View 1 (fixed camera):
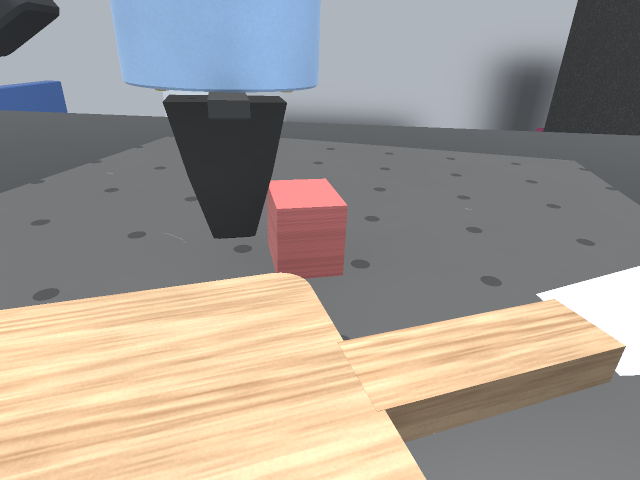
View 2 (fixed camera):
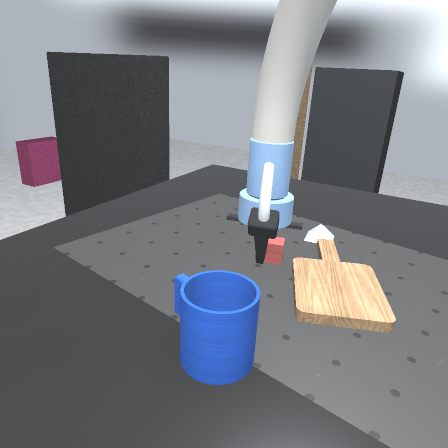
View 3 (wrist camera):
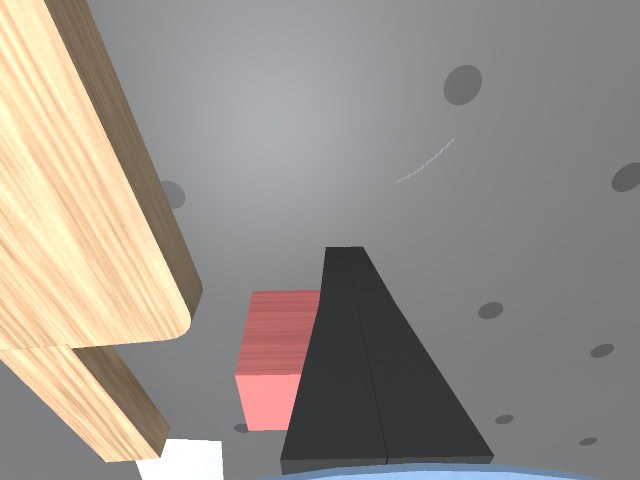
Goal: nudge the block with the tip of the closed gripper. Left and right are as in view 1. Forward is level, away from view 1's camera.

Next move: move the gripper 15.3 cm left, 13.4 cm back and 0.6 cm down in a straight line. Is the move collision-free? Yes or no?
No
